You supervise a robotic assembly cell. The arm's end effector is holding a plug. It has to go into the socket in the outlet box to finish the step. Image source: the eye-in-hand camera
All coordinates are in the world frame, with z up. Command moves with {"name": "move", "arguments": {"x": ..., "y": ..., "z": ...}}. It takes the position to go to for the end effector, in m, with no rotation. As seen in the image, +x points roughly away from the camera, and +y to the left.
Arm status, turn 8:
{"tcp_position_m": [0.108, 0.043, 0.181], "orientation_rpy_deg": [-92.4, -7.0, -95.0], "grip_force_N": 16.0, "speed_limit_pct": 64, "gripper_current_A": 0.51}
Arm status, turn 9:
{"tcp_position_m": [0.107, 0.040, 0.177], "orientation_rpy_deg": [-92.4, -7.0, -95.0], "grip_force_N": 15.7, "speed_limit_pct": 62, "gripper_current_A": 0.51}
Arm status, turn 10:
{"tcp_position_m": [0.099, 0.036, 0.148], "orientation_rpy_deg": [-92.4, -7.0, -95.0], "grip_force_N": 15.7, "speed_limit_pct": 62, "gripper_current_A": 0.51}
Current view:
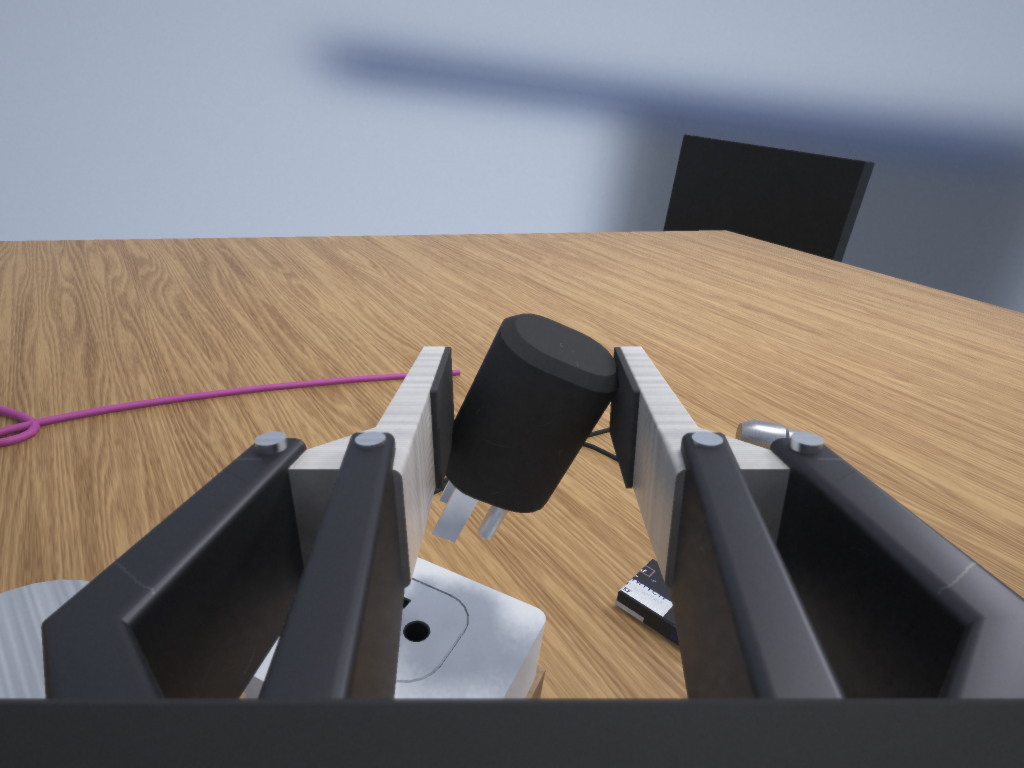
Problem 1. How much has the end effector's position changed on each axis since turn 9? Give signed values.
[-0.008, -0.004, -0.029]

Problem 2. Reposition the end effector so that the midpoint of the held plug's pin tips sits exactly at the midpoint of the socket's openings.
{"name": "move", "arguments": {"x": 0.085, "y": 0.052, "z": 0.128}}

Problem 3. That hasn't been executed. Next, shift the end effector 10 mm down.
{"name": "move", "arguments": {"x": 0.099, "y": 0.036, "z": 0.138}}
